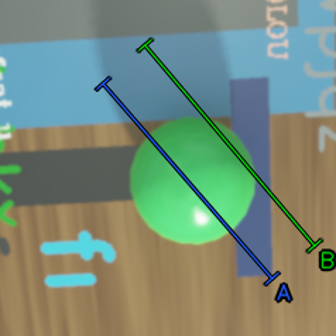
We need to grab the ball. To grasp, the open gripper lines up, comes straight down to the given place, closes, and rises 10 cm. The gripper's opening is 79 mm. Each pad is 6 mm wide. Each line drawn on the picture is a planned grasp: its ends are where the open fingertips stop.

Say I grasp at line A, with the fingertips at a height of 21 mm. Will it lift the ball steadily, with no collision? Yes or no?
Yes
